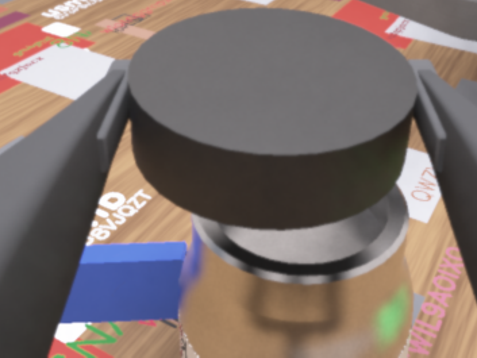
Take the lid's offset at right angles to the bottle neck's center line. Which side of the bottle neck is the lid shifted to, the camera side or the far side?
The camera side, 7.3 mm.
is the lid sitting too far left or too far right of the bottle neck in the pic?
too far left
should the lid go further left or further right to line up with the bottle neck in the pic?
further right
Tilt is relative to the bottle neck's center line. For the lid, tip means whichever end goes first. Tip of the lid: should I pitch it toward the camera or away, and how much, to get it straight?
Toward, 2°
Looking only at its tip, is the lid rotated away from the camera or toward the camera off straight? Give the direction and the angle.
Away from the camera, 2°
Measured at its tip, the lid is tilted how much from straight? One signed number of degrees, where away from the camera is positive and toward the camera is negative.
+2°
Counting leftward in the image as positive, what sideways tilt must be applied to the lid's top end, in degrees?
2°
